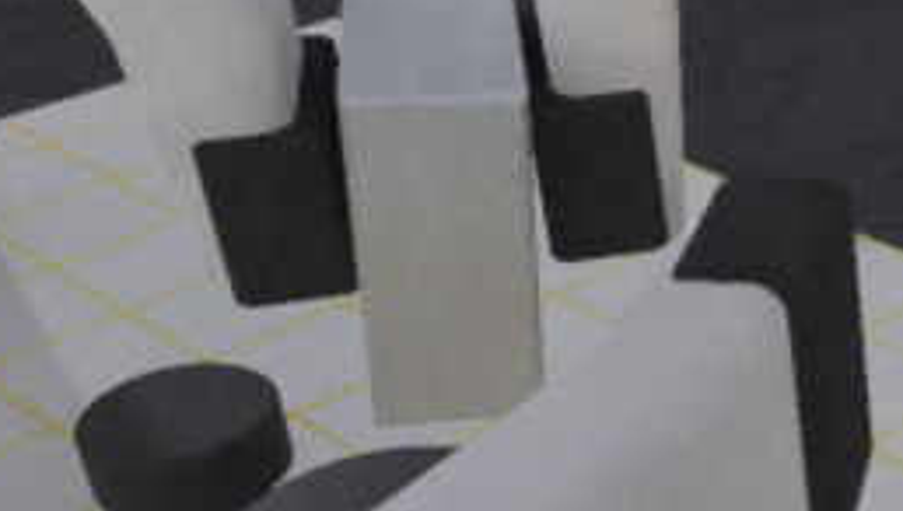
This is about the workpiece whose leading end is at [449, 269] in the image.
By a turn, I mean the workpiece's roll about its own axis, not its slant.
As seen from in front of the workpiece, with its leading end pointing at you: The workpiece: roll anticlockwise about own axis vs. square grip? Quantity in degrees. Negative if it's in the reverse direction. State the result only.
-6
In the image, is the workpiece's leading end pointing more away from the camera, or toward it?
toward
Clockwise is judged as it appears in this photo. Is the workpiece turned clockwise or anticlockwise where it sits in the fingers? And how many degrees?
6° clockwise
